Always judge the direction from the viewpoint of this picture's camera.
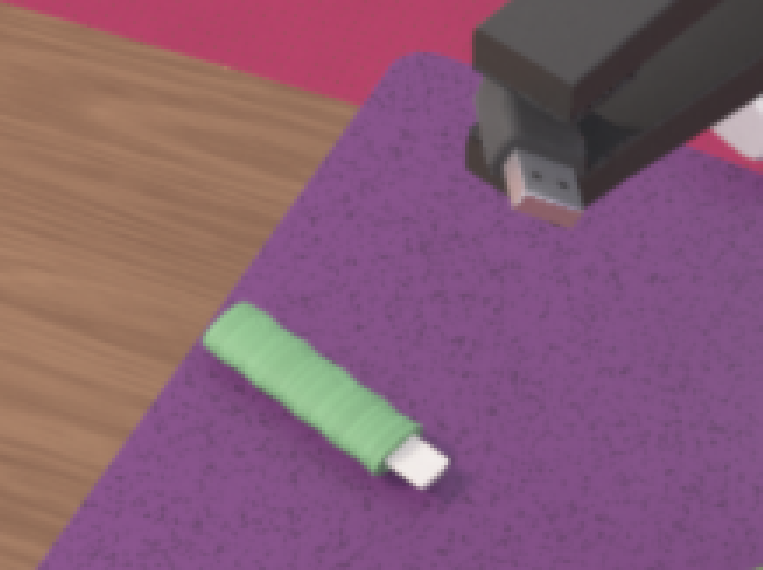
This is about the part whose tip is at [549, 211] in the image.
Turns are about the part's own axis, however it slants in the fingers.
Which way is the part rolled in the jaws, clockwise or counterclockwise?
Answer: clockwise
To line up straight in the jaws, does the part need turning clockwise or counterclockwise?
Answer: counterclockwise
